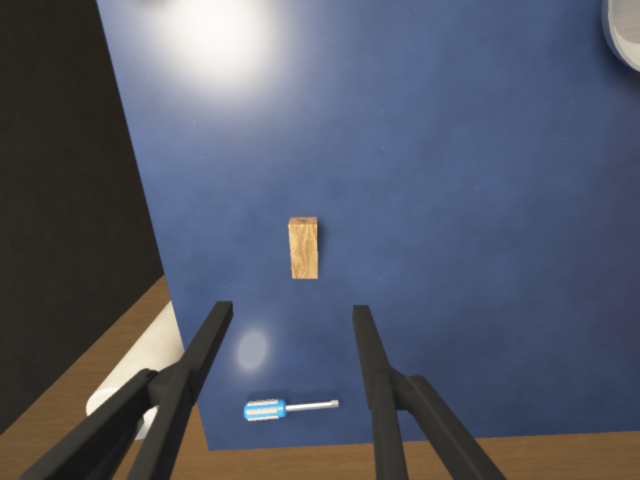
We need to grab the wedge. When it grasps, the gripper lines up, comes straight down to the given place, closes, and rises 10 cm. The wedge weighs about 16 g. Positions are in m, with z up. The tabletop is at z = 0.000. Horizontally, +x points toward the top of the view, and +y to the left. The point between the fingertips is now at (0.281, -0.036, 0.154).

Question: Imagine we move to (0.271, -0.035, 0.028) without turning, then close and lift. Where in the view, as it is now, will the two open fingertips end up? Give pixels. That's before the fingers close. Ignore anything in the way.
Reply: (265, 246) and (337, 249)

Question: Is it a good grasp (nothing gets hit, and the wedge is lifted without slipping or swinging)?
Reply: No.
